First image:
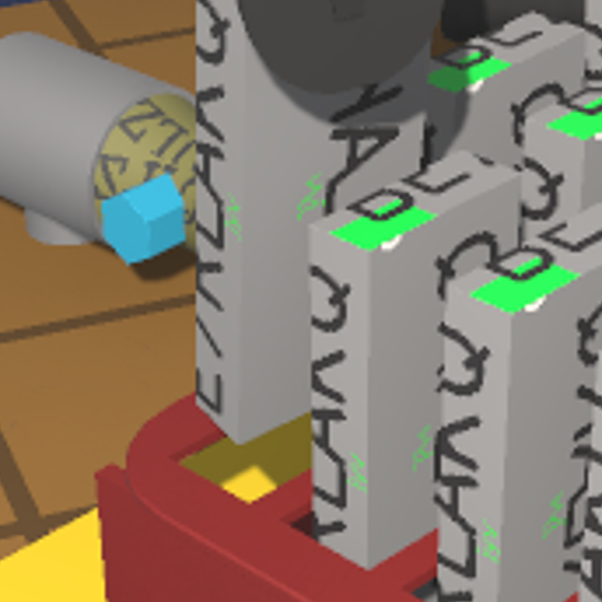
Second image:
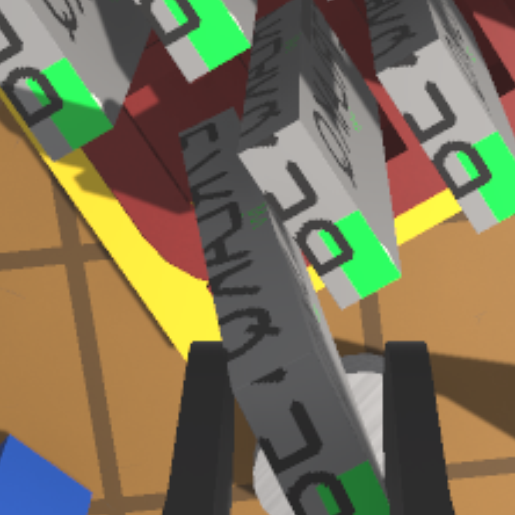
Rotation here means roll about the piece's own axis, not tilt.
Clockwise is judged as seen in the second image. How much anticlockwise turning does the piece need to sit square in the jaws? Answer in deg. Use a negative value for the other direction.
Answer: -23
